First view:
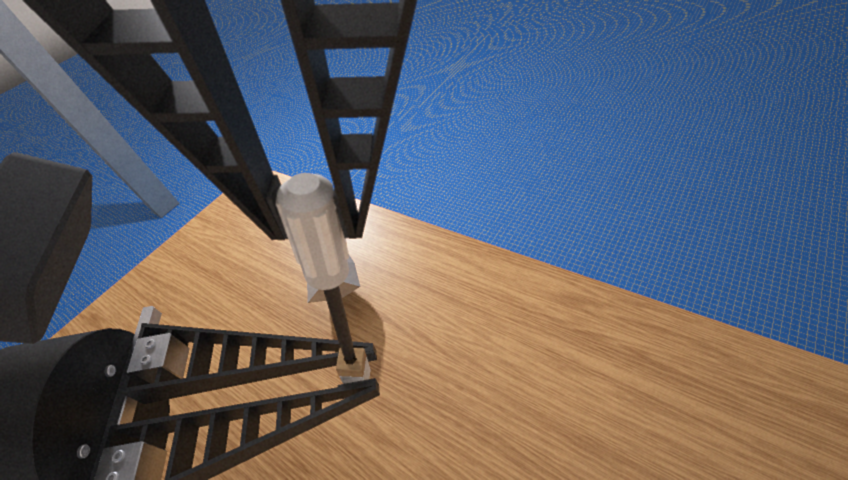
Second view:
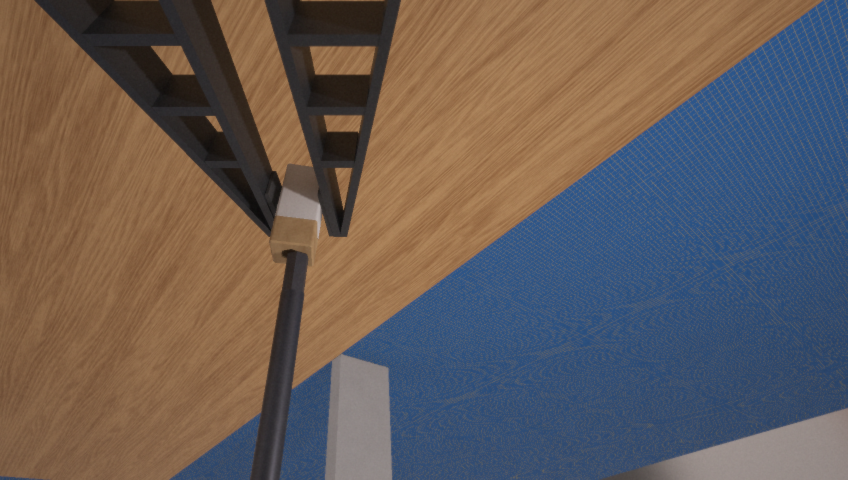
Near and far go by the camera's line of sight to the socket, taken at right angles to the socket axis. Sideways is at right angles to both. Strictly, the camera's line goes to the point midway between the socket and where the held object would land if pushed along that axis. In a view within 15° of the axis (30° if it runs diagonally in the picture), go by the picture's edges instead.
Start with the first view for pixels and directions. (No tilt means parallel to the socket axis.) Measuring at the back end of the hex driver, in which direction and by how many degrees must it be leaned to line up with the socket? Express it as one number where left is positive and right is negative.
+3°

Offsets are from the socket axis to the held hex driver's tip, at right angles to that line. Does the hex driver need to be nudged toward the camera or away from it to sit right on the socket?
Toward it
